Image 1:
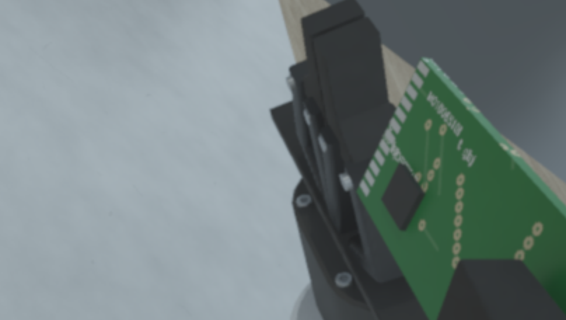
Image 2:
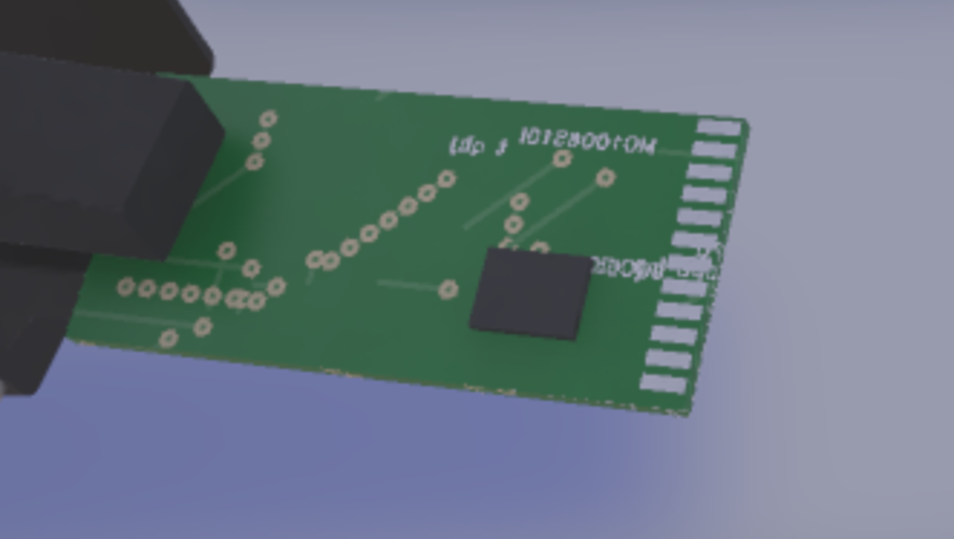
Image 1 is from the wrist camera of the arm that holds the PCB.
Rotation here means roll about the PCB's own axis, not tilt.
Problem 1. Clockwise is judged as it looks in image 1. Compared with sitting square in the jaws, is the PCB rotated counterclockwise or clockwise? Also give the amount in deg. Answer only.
clockwise, 10°
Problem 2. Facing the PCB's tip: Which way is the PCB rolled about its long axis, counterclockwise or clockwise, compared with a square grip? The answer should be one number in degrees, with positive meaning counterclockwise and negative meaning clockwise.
10
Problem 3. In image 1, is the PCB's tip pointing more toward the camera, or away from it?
away
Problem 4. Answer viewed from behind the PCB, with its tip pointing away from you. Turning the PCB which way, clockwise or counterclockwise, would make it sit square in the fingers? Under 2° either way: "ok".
counterclockwise
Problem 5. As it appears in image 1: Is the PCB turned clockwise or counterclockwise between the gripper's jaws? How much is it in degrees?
clockwise, 10°
